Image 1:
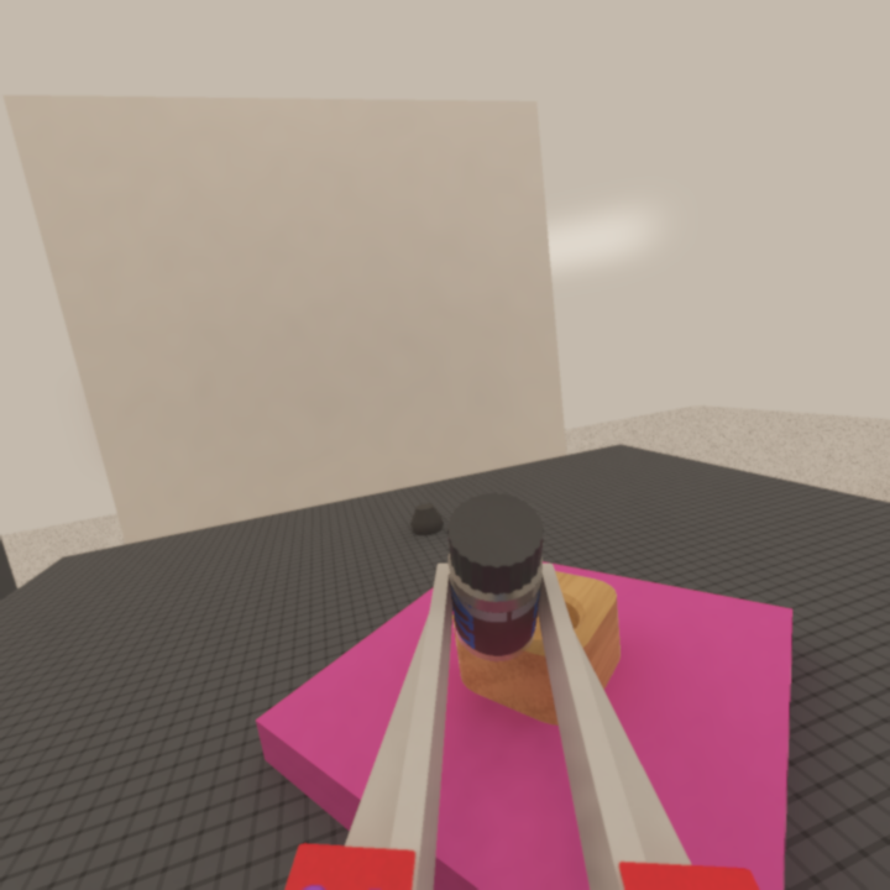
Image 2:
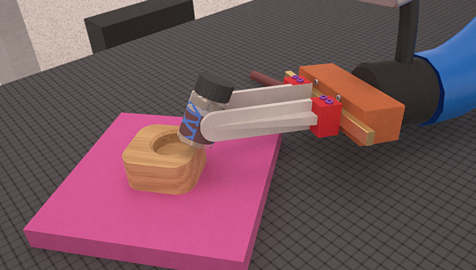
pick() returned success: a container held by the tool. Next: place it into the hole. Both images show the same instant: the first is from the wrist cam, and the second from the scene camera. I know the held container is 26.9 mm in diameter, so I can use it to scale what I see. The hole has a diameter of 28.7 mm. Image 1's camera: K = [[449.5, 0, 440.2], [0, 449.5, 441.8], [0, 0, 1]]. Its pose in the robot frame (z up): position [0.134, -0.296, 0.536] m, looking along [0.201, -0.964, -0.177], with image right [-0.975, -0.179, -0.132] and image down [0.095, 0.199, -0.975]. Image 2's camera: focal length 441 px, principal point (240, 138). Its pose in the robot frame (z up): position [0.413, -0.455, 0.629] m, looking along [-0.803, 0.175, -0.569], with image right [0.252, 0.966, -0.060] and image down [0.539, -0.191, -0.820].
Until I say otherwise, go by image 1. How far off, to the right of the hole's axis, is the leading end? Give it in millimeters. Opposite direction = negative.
-15
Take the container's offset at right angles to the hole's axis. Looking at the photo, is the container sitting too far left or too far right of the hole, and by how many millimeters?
Too far left, 15 mm
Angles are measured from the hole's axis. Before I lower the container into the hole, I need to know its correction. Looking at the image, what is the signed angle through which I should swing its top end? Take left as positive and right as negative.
5°
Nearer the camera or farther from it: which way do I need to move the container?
Farther from it.
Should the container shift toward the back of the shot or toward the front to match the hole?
Toward the back
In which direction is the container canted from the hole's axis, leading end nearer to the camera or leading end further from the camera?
Further
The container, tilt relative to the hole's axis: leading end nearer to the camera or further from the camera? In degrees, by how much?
Further, 28 degrees
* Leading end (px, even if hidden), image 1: (494, 624)
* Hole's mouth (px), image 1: (538, 611)
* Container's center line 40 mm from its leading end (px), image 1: (494, 547)
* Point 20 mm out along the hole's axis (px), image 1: (533, 560)
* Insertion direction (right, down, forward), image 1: [0.13, 0.98, 0.18]
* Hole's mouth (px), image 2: (171, 141)
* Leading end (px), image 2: (194, 142)
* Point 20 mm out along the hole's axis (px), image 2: (167, 119)
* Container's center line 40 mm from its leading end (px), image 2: (213, 91)
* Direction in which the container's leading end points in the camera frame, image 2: [-0.35, 0.88, 0.32]
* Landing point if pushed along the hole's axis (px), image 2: (195, 148)
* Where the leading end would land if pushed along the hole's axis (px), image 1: (496, 639)
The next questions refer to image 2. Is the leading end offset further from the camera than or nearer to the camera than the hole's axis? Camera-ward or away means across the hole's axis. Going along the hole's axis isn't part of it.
Nearer
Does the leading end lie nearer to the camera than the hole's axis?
Yes
